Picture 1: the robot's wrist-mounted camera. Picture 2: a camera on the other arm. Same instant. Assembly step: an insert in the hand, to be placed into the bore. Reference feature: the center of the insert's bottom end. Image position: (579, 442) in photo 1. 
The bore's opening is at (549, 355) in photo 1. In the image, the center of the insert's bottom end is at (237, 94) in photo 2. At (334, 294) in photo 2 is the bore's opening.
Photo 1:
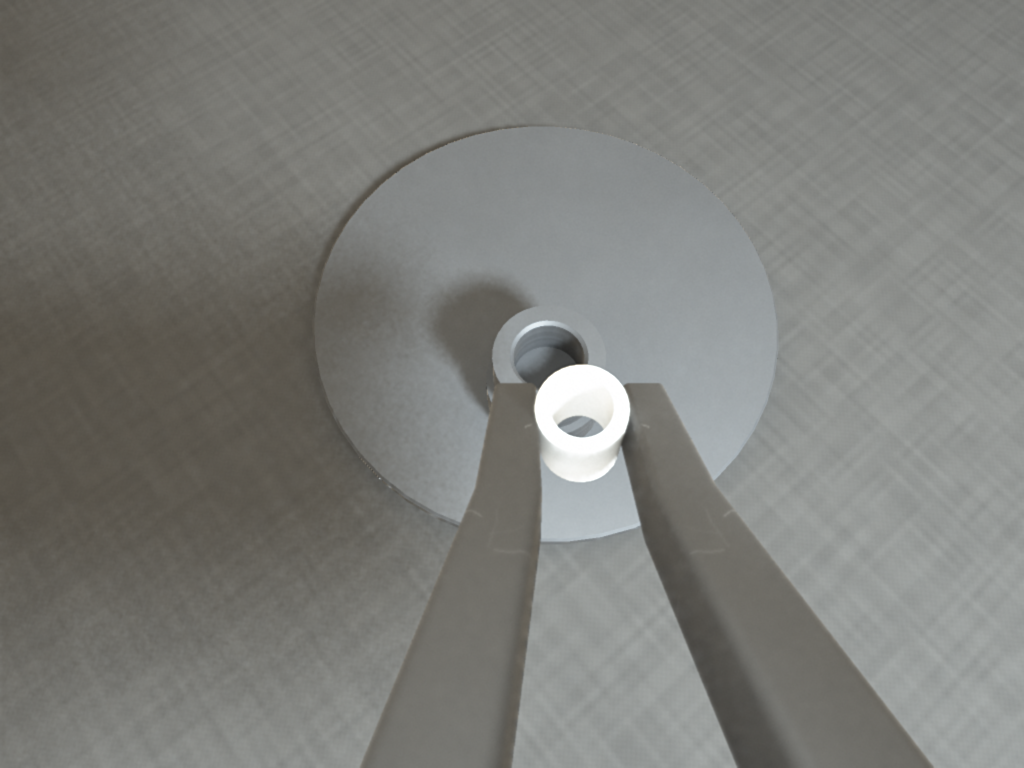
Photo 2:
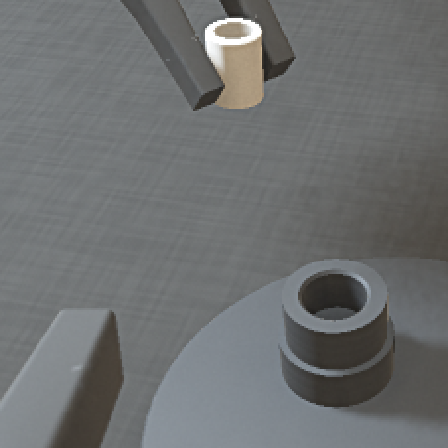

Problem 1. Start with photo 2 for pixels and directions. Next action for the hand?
Tilt the insert's rear end 3 degrees to the left and 2 degrees nearer to the camera, pivoting on its lower end. Move the insert 20.8 mm to the right and 30.2 mm nearer to the camera. Then push it straight in.
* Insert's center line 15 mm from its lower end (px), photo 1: (581, 412)
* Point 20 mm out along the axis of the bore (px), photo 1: (553, 318)
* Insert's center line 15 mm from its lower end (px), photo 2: (233, 40)
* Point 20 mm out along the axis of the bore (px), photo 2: (331, 237)
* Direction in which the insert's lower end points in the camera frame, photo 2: [-0.02, 0.74, 0.68]
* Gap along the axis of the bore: 44.6 mm
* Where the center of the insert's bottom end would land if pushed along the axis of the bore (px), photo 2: (253, 228)
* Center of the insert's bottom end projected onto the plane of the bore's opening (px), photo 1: (562, 501)

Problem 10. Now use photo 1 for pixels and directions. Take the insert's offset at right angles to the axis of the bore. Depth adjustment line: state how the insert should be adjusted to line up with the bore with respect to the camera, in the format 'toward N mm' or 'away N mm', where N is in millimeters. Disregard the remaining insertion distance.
away 35.5 mm

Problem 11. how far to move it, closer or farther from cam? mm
farther, 35.5 mm
